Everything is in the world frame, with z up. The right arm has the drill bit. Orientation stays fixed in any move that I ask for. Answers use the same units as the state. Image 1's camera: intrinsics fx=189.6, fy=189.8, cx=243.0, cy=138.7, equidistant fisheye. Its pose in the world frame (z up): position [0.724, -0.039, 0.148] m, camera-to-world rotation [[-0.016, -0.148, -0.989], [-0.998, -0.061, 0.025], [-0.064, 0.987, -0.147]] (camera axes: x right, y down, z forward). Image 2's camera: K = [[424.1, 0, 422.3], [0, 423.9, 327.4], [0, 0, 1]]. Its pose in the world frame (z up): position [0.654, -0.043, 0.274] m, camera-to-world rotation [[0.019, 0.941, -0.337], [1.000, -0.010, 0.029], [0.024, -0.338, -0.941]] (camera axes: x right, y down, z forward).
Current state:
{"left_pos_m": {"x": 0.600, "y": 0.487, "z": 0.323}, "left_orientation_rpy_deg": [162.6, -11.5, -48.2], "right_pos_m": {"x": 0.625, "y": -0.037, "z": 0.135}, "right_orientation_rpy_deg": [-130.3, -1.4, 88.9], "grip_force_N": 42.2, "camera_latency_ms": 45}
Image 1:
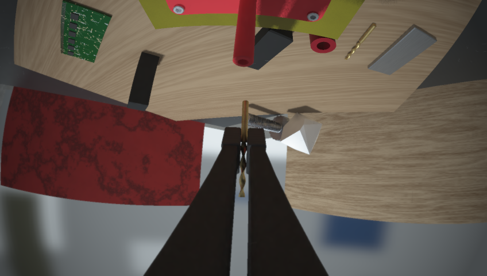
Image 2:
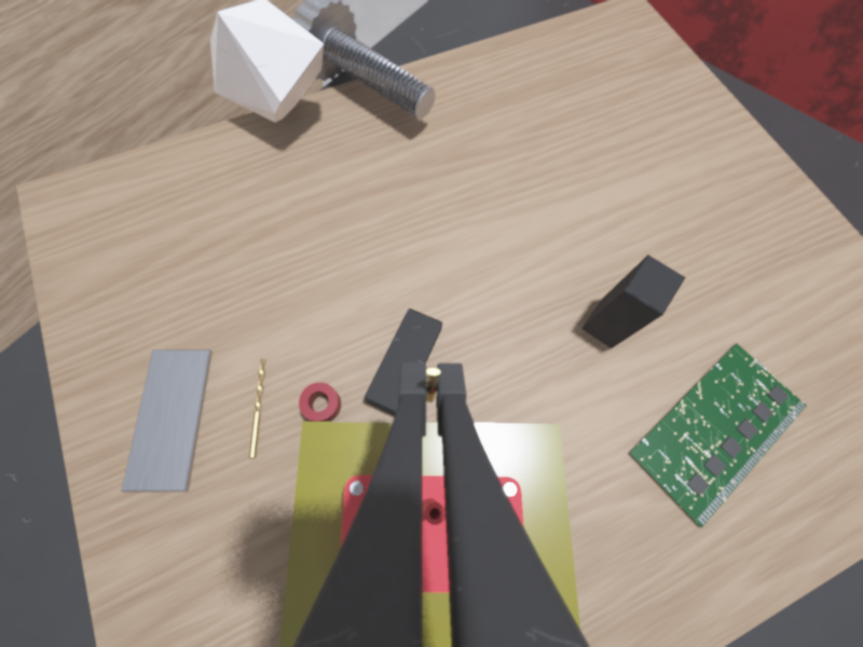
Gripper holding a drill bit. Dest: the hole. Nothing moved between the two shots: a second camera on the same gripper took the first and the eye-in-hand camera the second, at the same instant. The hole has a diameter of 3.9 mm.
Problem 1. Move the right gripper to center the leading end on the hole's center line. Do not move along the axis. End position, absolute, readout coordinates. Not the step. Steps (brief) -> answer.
Now at {"x": 0.625, "y": -0.037, "z": 0.135}
Move by {"x": 0.040, "y": 0.001, "z": 0.000}
x: 0.625 + 0.040 = 0.665
y: -0.037 + 0.001 = -0.036
z: 0.135 + 0.000 = 0.135
So: {"x": 0.665, "y": -0.036, "z": 0.135}
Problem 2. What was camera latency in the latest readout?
45 ms
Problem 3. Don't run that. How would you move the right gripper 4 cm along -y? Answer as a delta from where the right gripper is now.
{"x": 0.000, "y": -0.040, "z": 0.000}
